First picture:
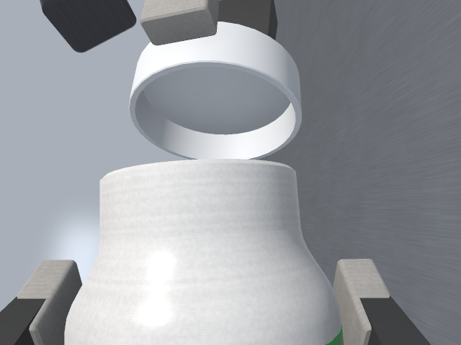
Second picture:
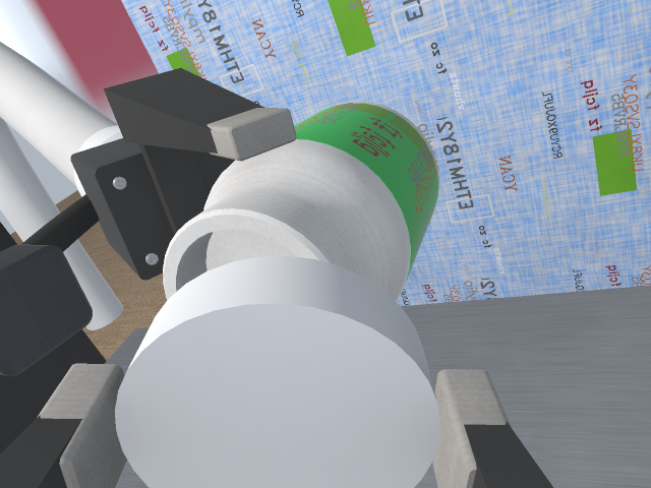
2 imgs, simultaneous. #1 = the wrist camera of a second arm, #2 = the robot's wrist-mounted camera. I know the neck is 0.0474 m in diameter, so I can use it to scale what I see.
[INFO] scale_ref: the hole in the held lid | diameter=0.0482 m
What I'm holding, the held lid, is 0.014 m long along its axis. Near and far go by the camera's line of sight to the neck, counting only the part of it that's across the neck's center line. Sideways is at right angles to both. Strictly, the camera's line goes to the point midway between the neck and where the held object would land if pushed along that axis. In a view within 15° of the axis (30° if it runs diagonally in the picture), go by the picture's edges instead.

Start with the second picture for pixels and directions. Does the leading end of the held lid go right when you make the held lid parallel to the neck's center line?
yes
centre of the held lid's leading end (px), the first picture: (215, 123)
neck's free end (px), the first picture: (200, 176)
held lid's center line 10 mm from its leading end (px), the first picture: (217, 97)
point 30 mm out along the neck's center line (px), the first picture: (195, 64)
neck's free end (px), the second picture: (249, 307)
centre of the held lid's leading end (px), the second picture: (285, 377)
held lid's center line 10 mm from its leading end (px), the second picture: (280, 419)
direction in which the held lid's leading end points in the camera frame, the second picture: [0.00, -0.46, 0.89]
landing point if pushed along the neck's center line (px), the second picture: (319, 322)
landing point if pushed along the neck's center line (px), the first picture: (218, 183)
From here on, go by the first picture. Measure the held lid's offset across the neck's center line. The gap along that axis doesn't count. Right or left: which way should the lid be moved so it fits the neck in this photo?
left
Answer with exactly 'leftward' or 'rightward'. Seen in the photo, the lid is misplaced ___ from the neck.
rightward
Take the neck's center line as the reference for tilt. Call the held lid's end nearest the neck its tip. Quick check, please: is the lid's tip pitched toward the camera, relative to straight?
Yes
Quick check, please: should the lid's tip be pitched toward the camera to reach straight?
No
